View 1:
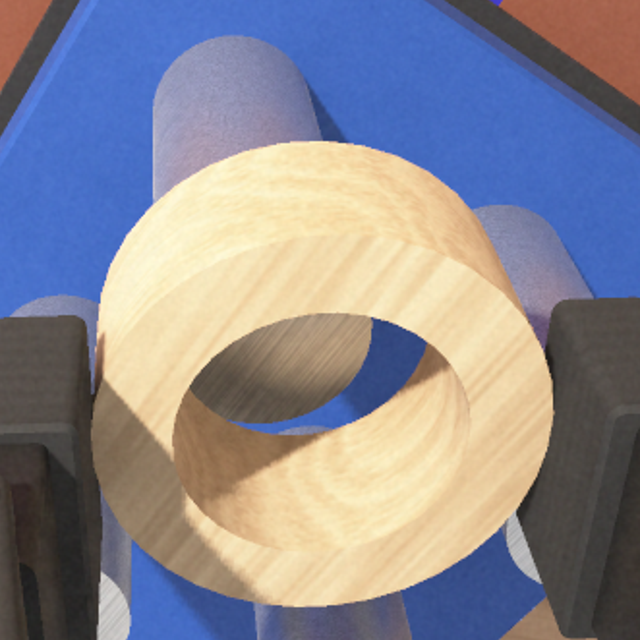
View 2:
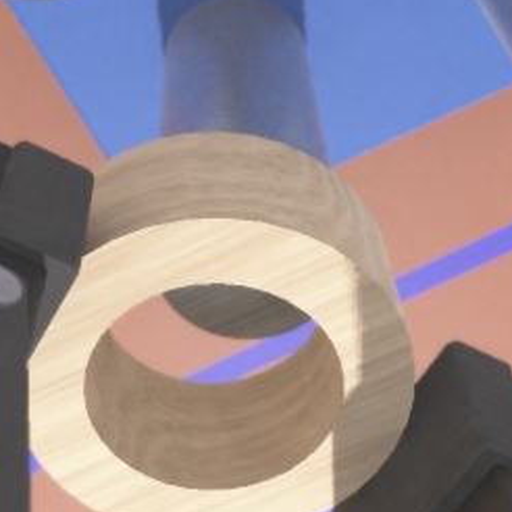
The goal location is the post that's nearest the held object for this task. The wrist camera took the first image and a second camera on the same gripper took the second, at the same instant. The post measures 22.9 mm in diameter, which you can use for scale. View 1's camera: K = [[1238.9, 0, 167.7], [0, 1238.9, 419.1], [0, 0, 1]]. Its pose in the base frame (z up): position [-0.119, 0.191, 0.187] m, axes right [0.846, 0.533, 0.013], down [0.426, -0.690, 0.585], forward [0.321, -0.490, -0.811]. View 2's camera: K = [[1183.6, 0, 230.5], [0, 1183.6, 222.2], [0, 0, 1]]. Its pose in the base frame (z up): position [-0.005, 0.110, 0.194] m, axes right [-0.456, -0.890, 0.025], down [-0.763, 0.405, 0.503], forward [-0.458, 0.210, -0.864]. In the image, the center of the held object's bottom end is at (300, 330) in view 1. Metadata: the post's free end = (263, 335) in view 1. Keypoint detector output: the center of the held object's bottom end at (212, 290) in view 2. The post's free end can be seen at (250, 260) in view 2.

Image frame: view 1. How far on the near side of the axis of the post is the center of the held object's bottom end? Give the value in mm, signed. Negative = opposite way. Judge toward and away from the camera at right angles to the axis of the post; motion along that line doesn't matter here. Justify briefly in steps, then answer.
View 1: leading end at (300, 330), post at (263, 335)
View 2: leading end at (212, 290), post at (250, 260)
Let g be the gap along the axis, d the offset away from view 1's camera, and s the offset to the right in view 1
s ≈ 3.8 mm
In view 1 it looks 0.0 mm out along the axis: 0.54 g + 0.84 d - 0.02 s = 0.0
In view 2 it looks 3.2 mm out along the axis: 0.53 g - 0.77 d - 0.34 s = 3.2
Solving: g = 4.5 mm, d = -2.8 mm
Answer: 2.8
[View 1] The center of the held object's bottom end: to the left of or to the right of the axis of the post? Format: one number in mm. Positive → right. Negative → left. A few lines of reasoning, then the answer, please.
Leading end at (300, 330), post at (263, 335)
Gap along the axis ≈ 4.4 mm
Pushed straight on, it lands at (295, 307)
Its miss has a component of 36.9 px right
Scale that way ≈ 9.62 px/mm
Offset = 36.9 / 9.62 = 3.8 mm
Answer: 3.8
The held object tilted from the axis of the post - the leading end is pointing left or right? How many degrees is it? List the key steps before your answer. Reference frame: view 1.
Leading end at (300, 330)
10 mm back along its center line: (310, 386)
If it were straight, that would be at (310, 386)
The difference has a component of 0.0 px right
At about 10.68 px/mm, that's 0.0 / 10.68 = 0.0 mm
Its tail end leans asin(0.0 / 10) = 0° that way
Answer: 0 degrees
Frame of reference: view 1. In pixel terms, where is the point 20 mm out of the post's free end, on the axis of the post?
(279, 451)
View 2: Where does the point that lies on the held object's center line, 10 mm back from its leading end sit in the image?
(213, 342)
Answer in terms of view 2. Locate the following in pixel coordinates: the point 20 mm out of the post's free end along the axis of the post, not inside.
(257, 363)
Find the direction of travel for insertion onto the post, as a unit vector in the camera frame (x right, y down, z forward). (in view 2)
[-0.03, -0.50, 0.86]
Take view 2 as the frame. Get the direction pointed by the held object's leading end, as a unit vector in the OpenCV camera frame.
[-0.03, -0.50, 0.86]
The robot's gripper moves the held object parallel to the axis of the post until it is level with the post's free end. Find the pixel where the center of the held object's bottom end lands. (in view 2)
(211, 270)
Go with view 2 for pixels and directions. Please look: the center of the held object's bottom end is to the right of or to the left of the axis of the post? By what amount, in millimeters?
4.6 mm left
